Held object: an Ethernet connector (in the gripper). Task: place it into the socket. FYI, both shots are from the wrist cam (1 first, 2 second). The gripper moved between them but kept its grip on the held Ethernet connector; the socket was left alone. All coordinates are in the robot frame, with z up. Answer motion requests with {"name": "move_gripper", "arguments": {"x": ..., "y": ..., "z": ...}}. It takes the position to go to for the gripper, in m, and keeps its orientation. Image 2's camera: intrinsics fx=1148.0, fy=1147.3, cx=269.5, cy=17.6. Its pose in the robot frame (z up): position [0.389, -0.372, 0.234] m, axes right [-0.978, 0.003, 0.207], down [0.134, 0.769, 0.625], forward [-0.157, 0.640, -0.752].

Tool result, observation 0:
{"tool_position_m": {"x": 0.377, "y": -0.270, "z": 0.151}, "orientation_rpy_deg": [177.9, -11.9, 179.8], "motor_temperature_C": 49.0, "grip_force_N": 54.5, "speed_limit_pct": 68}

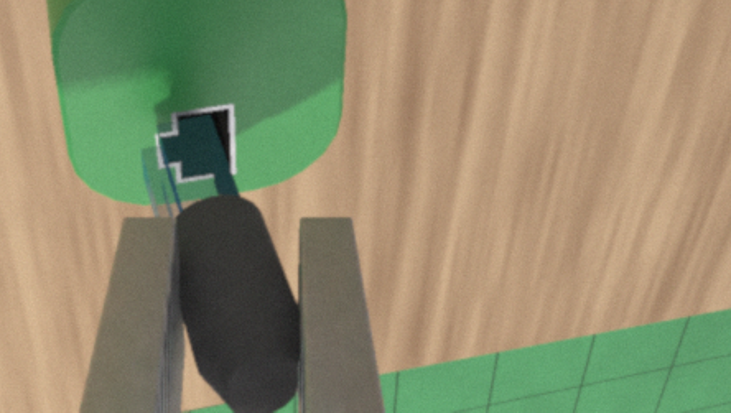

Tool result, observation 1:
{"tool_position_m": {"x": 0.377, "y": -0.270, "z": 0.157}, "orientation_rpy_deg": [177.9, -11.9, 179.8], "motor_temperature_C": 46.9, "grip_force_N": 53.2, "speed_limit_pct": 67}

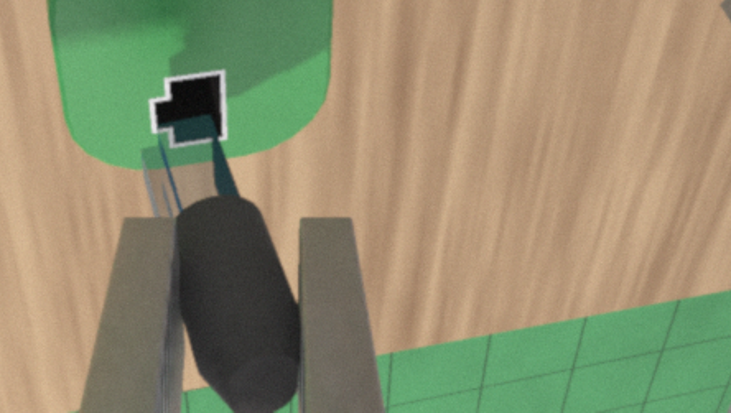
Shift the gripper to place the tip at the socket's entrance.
{"name": "move_gripper", "arguments": {"x": 0.374, "y": -0.266, "z": 0.145}}

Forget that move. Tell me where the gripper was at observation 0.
{"x": 0.377, "y": -0.270, "z": 0.151}
